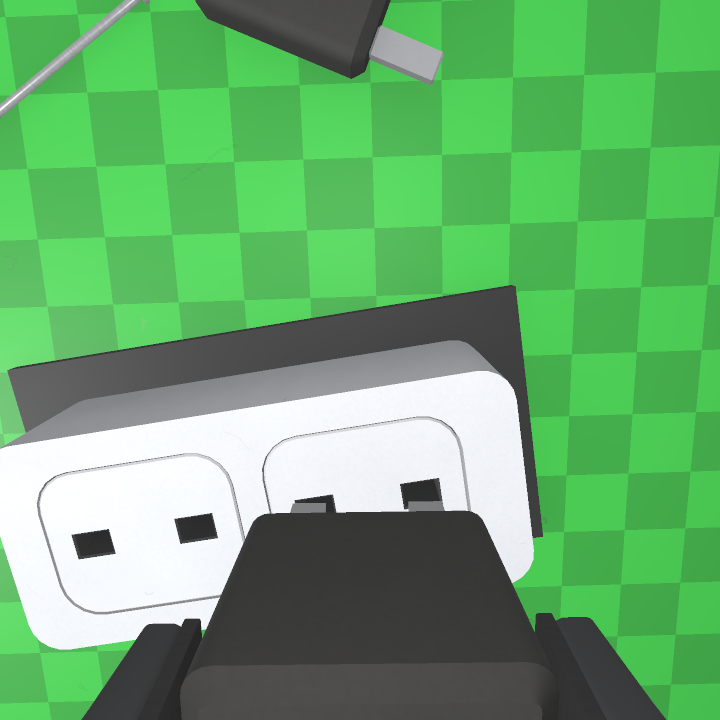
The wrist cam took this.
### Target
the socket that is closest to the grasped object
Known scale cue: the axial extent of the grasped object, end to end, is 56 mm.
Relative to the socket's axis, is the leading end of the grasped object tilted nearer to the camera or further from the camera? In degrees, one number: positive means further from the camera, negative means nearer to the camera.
+3
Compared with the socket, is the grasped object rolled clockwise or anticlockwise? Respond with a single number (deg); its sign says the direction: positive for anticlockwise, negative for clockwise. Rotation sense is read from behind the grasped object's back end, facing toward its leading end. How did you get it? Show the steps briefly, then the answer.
Across its leading end, its midline runs from (293, 512) to (441, 509)
Matched to the socket, that would run from (294, 522) to (440, 499)
So it's rolled about 8° clockwise
Answer: -8
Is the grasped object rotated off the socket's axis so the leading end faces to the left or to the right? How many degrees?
0°
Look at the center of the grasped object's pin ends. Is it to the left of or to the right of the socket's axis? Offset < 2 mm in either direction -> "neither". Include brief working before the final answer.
Leading end at (367, 511), socket at (368, 501)
Gap along the axis ≈ 8.4 mm
Pushed straight in, it lands at (366, 492)
Its miss has a component of 1.5 px to the left
Scale that way ≈ 4.86 px/mm
Offset = 1.5 / 4.86 = 0.3 mm
Answer: neither
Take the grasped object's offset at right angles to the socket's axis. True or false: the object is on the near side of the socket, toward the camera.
True
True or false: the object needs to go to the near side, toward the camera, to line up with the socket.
False
